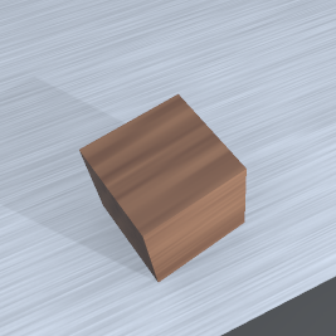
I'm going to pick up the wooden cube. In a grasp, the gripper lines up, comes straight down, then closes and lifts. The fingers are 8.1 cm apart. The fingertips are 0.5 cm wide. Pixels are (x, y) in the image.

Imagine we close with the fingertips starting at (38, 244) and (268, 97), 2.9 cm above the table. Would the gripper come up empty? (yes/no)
no
